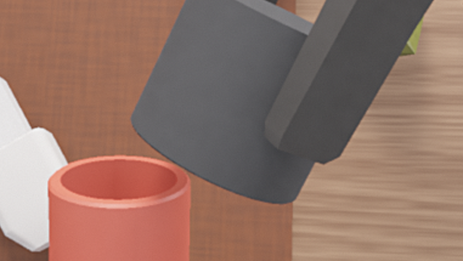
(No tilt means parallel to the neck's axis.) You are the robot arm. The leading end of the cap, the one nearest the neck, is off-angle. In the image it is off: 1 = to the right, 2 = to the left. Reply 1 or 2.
2
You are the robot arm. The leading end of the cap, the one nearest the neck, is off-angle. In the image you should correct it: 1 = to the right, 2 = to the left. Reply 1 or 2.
1
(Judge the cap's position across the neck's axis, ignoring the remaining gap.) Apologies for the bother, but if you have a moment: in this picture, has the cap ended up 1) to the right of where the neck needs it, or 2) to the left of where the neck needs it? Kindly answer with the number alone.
1
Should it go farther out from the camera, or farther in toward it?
Farther out from the camera, 5 mm.
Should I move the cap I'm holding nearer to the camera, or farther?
I should move it farther.
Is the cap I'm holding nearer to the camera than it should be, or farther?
It's nearer than it should be.
